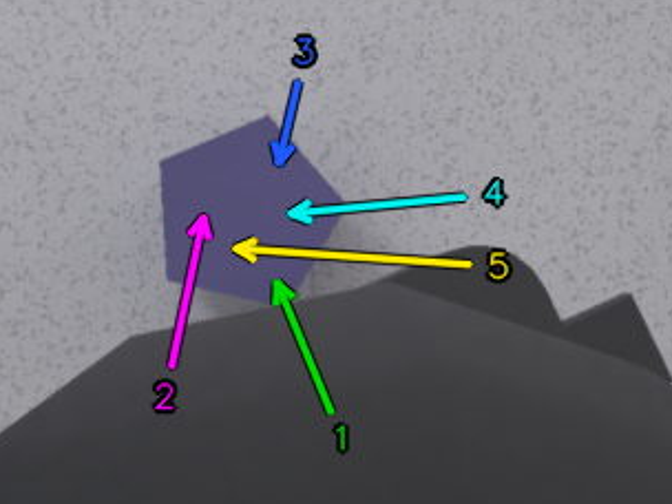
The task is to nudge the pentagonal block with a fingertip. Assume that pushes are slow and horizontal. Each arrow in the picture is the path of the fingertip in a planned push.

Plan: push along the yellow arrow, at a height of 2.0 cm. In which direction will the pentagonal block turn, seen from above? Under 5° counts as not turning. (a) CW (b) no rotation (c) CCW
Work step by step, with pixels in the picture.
The push goes from (468, 264) to (236, 248).
In the picture, it goes mostly left.
The center of mass is at (250, 217).
The push's line passes below the center of mass.
Pushing left, below the center of mass, turns it clockwise.
Answer: a
